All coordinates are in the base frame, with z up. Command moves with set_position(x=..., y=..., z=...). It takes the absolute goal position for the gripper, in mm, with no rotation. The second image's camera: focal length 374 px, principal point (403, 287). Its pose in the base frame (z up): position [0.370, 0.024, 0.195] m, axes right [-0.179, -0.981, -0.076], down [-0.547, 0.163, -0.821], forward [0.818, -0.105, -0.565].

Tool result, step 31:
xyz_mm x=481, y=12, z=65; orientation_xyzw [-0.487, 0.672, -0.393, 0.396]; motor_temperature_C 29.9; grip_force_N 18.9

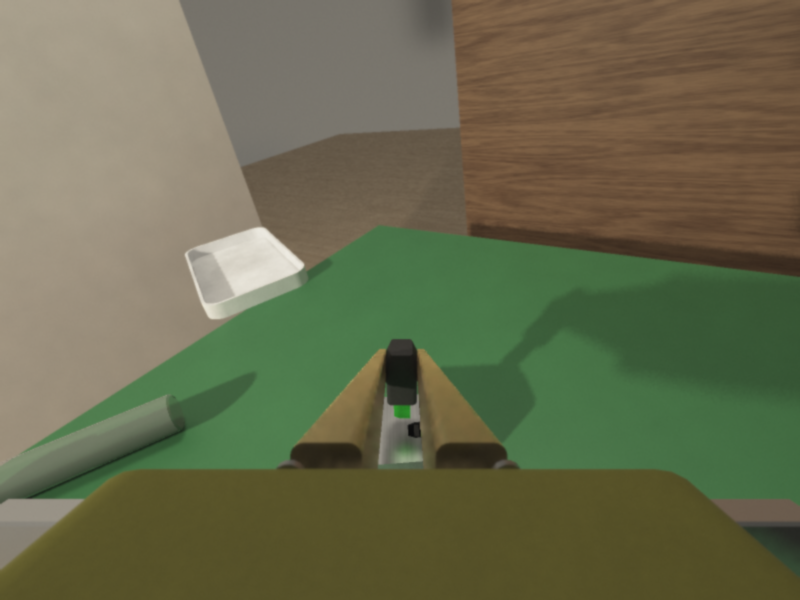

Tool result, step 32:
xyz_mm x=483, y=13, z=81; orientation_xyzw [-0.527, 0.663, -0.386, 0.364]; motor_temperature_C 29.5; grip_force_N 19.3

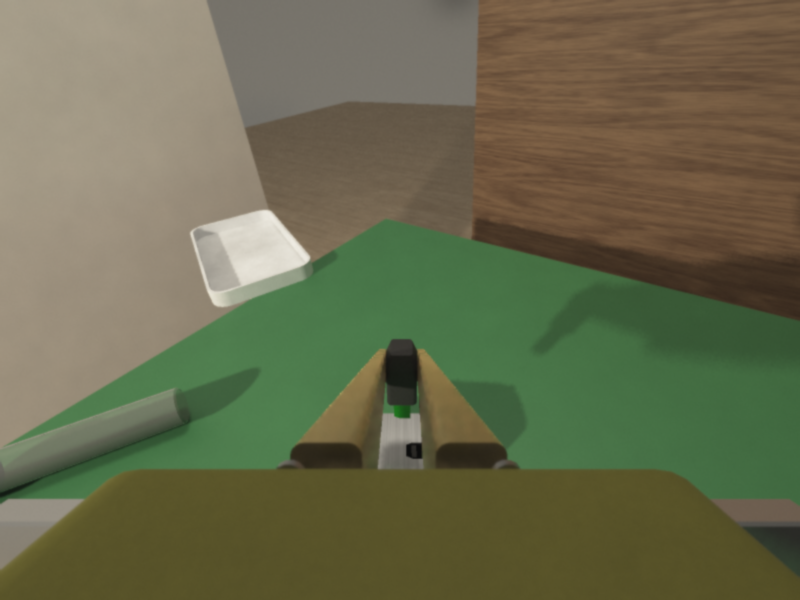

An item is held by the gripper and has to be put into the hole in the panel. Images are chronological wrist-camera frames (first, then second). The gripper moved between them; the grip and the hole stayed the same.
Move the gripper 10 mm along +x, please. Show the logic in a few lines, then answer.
Now at x=483, y=13, z=81
Move by x=10, y=0, z=0
x: 483 + 10 = 493
y: 13 + 0 = 13
z: 81 + 0 = 81
Final answer: set_position(x=493, y=13, z=81)

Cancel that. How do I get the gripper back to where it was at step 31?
set_position(x=481, y=12, z=65)
